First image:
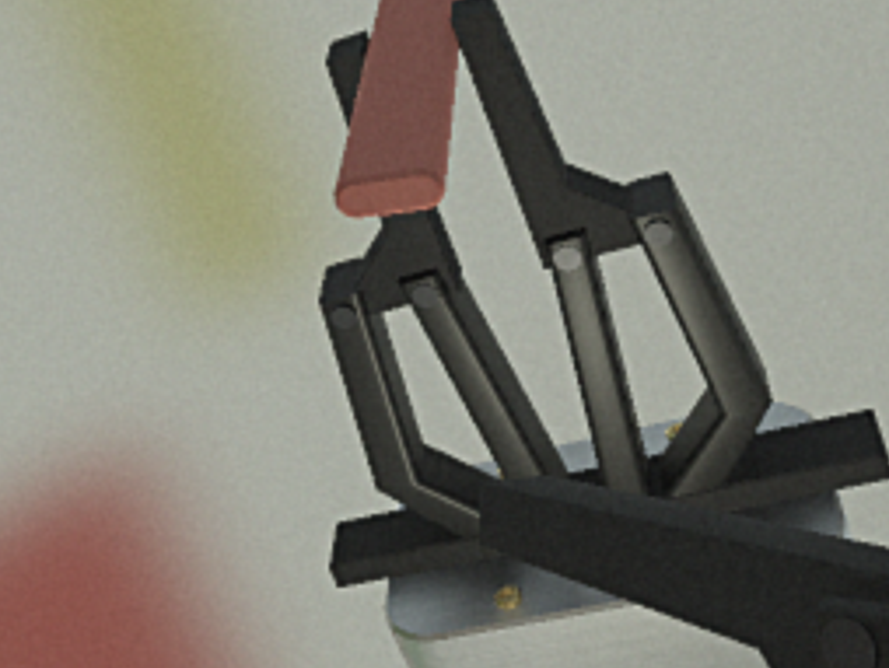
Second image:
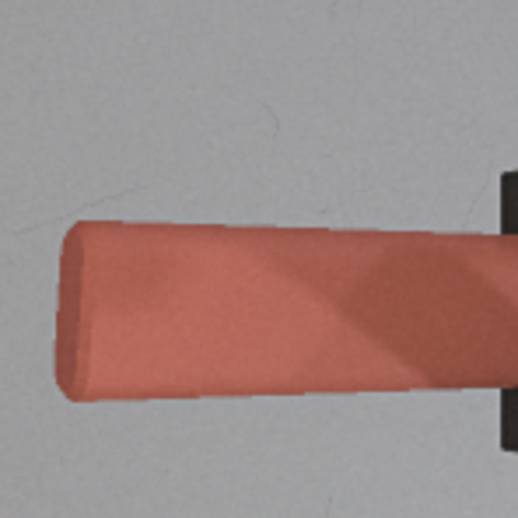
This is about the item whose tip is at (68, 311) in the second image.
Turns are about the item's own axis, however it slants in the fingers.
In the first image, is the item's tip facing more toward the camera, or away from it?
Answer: Toward
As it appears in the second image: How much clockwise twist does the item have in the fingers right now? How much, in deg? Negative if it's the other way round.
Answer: 9
